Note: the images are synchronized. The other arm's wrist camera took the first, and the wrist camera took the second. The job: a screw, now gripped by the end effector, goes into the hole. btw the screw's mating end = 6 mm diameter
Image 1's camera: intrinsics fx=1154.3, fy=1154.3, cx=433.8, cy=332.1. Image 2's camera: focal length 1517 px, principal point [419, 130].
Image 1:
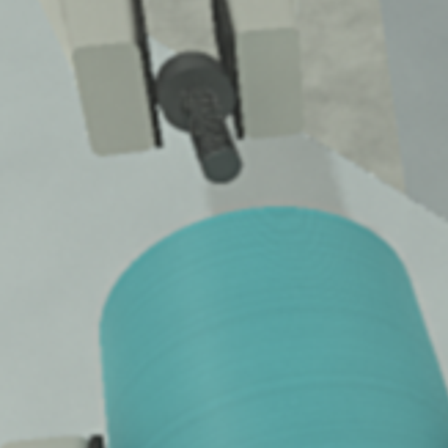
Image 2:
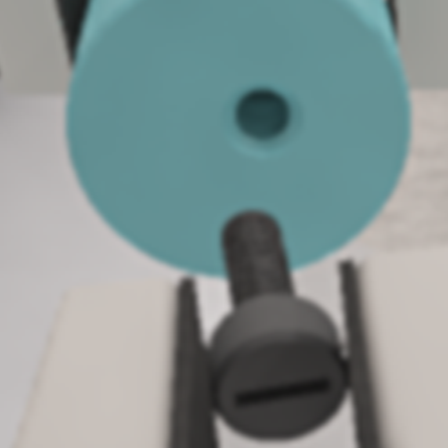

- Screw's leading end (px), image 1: [222, 167]
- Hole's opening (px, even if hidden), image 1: [239, 319]
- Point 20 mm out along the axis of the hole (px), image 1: [219, 214]
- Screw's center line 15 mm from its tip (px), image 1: [202, 113]
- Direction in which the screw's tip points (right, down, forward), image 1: [0.33, 0.64, -0.69]
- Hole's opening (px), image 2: [262, 119]
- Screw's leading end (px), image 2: [250, 234]
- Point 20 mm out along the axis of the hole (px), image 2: [266, 197]
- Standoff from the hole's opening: 28.9 mm
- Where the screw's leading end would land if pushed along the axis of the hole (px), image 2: [247, 116]
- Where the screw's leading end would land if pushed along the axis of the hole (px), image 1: [252, 314]
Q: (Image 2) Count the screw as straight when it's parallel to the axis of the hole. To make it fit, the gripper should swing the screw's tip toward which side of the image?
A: Right
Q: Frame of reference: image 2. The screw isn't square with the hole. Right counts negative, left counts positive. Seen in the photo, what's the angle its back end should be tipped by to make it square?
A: 5.3°
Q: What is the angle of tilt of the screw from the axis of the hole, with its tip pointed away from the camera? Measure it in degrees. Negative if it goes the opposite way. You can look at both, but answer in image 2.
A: -4.7
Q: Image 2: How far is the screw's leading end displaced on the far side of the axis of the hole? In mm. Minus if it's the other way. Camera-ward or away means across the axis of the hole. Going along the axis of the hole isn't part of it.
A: -0.5
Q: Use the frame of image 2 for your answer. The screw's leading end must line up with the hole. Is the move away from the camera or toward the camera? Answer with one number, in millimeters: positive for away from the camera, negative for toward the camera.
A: 0.5
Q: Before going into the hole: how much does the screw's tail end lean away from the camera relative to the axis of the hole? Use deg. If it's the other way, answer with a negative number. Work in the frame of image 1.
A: 4.8
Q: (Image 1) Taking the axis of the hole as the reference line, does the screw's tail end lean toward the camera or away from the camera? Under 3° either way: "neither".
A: Away
